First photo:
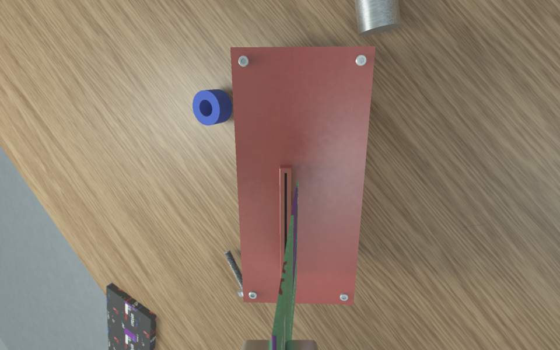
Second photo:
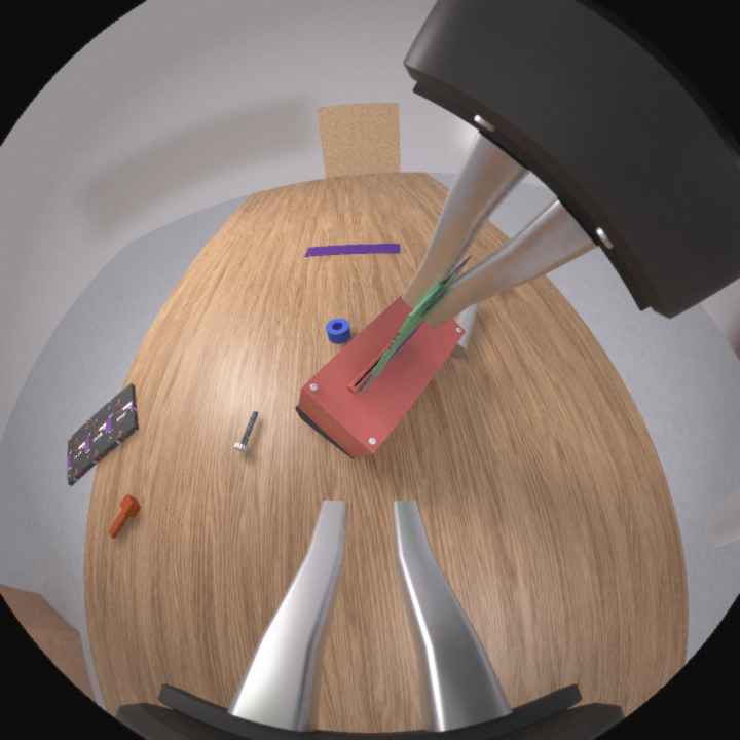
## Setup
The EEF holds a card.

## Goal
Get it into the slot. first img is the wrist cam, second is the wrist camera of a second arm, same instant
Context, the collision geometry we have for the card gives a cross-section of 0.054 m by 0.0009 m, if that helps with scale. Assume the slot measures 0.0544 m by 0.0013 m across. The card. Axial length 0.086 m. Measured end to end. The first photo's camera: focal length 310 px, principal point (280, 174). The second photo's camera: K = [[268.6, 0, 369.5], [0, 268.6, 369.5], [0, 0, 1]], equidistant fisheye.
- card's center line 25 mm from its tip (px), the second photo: (397, 349)
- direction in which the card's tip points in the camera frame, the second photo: [-0.24, 0.38, 0.89]
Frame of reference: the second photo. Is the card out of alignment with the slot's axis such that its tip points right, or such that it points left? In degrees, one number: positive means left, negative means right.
-3
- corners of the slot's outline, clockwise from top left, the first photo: (284, 175), (287, 175), (286, 273), (284, 273)
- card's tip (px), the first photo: (296, 234)
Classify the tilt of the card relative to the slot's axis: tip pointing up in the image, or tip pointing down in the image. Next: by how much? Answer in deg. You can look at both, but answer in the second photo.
2 degrees down
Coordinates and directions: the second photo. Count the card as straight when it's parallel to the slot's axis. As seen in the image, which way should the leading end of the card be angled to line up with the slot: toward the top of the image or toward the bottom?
top
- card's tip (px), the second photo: (384, 366)
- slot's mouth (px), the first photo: (285, 226)
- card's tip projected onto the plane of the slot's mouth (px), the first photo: (296, 233)
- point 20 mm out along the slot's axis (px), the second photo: (391, 346)
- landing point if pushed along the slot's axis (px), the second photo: (383, 367)
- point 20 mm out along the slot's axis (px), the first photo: (284, 249)
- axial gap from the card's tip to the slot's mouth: 1.7 mm
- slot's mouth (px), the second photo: (380, 358)
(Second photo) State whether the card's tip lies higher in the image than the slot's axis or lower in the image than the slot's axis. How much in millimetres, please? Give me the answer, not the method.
5.9 mm lower
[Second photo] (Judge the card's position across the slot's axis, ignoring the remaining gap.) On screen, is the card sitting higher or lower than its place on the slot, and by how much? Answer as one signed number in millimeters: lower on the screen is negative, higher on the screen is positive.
-5.9 mm
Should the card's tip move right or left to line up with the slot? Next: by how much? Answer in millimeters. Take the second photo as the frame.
2.0 mm left
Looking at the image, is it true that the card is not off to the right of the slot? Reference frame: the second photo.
No
